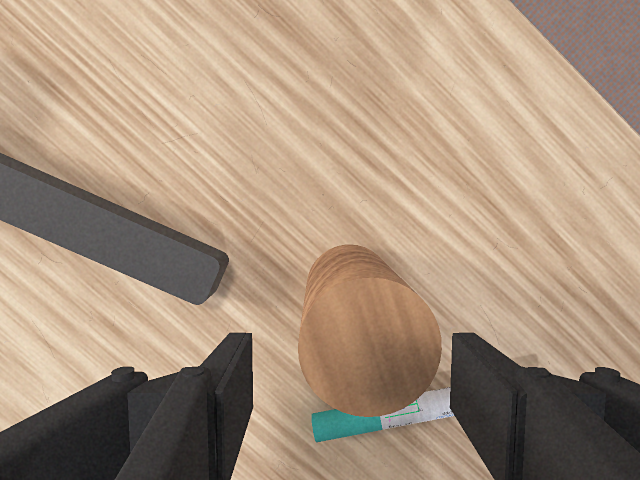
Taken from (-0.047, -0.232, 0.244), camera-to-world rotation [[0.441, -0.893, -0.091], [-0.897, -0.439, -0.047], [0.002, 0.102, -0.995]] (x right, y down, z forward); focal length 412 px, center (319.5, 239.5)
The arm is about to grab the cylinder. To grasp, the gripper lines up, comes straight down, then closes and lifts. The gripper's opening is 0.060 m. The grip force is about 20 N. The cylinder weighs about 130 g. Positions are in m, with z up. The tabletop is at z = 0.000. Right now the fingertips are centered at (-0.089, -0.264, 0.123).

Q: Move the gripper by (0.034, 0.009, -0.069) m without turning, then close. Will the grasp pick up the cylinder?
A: No.

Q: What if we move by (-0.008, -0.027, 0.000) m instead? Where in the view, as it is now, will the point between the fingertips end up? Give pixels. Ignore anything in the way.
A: (419, 429)

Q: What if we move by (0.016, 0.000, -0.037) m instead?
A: (363, 294)
